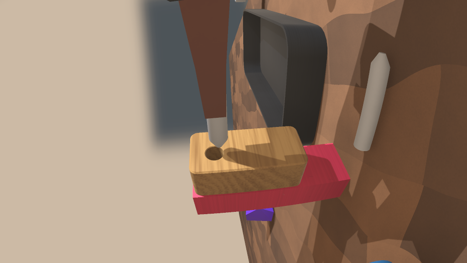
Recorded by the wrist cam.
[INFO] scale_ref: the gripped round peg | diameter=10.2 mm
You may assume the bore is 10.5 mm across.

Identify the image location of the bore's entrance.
[214, 152]
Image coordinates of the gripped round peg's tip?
[219, 145]
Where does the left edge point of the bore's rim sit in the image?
[205, 153]
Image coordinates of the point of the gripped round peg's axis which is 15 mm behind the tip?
[217, 124]
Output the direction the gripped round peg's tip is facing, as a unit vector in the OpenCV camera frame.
[0.01, 0.73, 0.68]
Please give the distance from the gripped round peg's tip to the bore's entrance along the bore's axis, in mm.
4.8 mm
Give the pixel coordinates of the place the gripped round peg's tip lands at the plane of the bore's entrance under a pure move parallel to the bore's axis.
[219, 151]
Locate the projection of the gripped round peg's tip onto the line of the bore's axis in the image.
[213, 147]
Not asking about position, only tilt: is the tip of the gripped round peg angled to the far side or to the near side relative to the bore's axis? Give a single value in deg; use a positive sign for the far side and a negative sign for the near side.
0
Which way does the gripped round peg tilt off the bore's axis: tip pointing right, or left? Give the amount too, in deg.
0°
